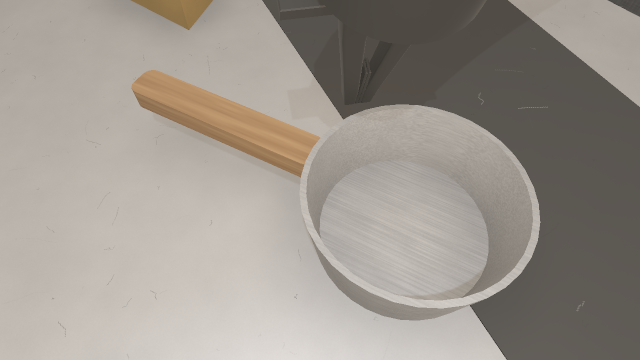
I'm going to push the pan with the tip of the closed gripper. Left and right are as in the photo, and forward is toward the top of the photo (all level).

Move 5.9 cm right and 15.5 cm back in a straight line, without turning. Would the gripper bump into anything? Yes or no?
Yes
